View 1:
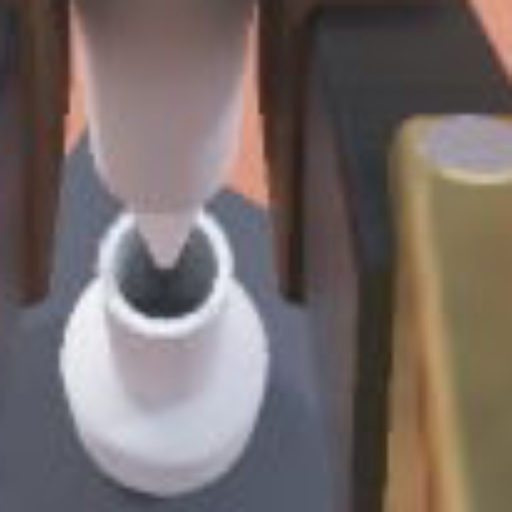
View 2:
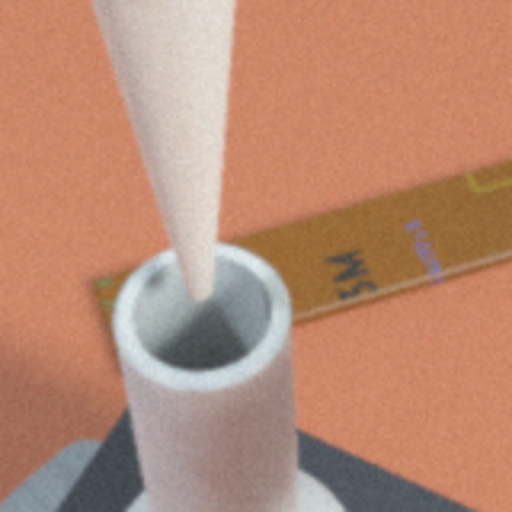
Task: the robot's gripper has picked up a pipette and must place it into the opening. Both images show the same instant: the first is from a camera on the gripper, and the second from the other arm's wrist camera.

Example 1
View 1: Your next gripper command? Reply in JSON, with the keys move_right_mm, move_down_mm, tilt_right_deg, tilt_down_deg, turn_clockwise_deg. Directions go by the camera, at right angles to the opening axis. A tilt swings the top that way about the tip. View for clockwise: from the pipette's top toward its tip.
{"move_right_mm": 0.0, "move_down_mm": 0.0, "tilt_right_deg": 0, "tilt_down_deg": 0, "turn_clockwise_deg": 0}
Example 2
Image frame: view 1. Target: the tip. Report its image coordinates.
(165, 258)
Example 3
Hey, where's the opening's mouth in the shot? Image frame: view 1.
(165, 266)
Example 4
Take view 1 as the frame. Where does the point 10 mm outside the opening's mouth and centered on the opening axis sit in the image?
(165, 243)
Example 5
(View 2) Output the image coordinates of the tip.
(199, 289)
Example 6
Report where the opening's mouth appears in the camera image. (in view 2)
(201, 312)
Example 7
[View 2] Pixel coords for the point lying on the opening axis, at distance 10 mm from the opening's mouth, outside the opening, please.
(193, 243)
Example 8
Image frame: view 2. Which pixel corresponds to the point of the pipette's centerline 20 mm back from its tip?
(181, 138)
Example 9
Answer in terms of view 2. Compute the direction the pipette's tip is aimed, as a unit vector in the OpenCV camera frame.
[0.01, 0.63, 0.78]
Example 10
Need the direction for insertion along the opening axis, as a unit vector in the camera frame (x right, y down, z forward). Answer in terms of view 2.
[0.01, 0.63, 0.78]
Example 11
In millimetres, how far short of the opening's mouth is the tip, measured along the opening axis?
3 mm
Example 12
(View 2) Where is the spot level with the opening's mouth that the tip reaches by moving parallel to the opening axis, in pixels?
(202, 312)
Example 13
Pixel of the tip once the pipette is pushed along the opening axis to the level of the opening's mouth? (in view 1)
(165, 266)
